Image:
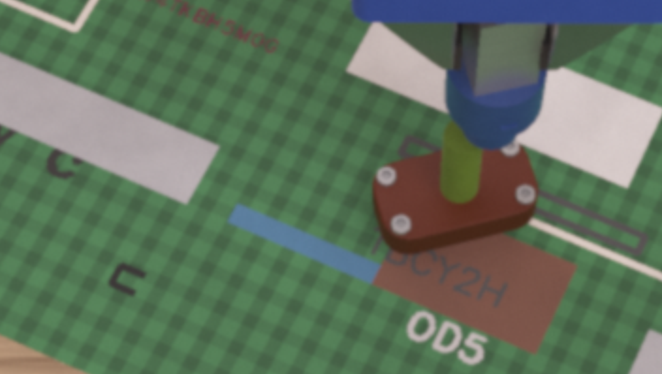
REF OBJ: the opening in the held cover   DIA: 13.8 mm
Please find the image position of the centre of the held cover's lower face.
(490, 124)
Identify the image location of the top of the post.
(463, 135)
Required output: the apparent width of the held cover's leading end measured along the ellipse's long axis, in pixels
59 px
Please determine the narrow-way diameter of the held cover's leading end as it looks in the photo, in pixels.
51 px
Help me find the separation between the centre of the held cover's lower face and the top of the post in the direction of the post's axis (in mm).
2.9 mm
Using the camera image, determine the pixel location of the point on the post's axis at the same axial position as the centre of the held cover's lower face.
(463, 130)
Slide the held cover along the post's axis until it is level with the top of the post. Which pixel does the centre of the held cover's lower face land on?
(490, 128)
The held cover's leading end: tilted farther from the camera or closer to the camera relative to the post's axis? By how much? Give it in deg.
0.0°
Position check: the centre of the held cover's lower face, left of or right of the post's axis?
Right
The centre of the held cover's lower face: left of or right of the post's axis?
Right
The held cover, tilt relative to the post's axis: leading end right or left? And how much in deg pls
0.0°
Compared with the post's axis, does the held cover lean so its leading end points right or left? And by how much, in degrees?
0.0°
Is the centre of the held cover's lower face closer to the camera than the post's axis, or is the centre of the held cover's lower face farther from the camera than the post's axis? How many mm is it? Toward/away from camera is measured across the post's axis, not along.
Farther, 3.2 mm
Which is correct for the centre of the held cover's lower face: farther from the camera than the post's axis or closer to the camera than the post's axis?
Farther
